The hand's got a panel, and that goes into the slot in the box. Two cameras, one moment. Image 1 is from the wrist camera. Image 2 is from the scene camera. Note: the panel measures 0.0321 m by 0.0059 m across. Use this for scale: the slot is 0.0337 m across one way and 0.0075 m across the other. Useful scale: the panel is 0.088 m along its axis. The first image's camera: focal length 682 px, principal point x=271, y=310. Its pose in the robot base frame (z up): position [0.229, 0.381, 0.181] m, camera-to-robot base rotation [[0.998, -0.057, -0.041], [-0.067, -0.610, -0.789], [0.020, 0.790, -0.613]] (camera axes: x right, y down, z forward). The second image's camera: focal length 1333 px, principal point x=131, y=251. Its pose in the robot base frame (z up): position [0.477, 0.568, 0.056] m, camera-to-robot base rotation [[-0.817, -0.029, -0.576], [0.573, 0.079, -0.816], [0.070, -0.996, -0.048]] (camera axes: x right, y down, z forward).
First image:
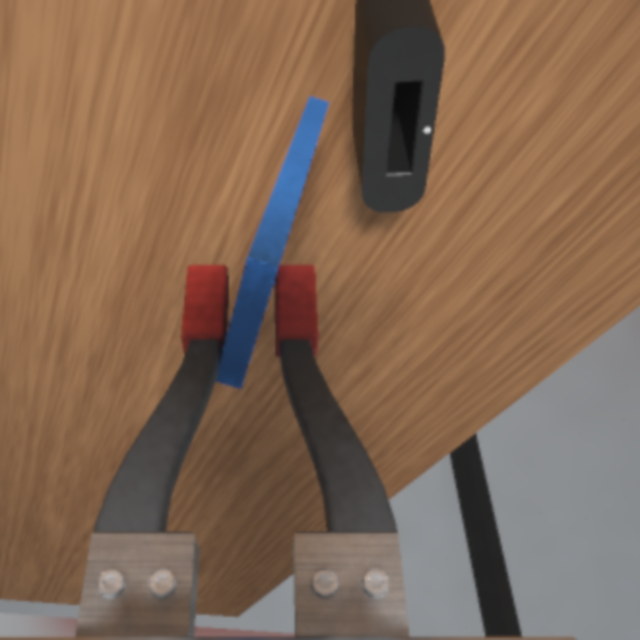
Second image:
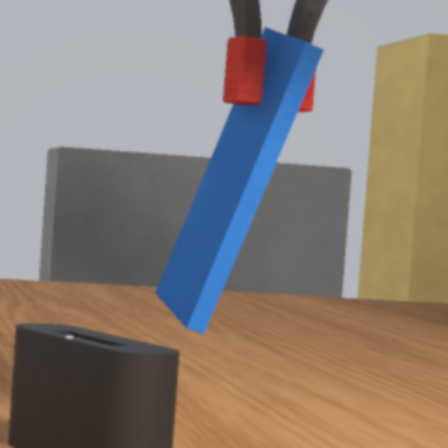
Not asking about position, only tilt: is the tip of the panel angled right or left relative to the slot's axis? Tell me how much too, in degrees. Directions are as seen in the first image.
Right, 7 degrees
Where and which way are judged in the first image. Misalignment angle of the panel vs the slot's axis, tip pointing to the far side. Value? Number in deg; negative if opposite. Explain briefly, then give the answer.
Tip at x=304, y=150
50 mm back along its center line: x=276, y=232
If it were straight, that would be at x=314, y=278
The difference has a component of 43.0 px to the near side
At about 2.78 px/mm, that's 43.0 / 2.78 = 15.5 mm
Its rear end leans asin(15.5 / 50) = 18° that way, so its tip points to the far side
So: +18
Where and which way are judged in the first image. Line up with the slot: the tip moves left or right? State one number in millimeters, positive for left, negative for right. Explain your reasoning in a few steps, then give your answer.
Tip at x=304, y=150, slot at x=403, y=131
Gap along the axis ≈ 7.3 mm
Pushed straight in, it lands at x=303, y=134
Its miss has a component of 99.8 px left
Scale that way ≈ 3.34 px/mm
Offset = 99.8 / 3.34 = 29.9 mm
So: -29.9
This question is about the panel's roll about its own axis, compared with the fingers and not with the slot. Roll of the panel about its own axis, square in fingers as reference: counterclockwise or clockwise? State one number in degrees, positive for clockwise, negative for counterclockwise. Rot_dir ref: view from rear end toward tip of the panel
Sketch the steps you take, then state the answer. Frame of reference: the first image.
Across its tip, its midline runs from x=295, y=147 to x=314, y=152
Square in the fingers, that would run from x=294, y=149 to x=314, y=150
So it's rolled about 14° clockwise
So: +14
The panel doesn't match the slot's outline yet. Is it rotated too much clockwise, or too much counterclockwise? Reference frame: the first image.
It's rotated too much clockwise.
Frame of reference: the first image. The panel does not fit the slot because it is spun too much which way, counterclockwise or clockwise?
clockwise
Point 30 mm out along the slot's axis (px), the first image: x=418, y=199
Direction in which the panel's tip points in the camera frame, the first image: [0.17, -0.58, 0.80]
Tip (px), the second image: x=178, y=313
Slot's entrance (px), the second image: x=90, y=337
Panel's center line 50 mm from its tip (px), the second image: x=242, y=159
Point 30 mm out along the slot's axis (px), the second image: x=97, y=234
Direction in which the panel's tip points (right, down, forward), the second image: [-0.37, 0.91, 0.18]
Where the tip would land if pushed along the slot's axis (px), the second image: x=176, y=337
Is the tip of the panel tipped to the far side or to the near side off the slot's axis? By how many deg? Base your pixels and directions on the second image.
Far side, 8 degrees
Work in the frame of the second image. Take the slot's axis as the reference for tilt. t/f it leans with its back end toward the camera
true
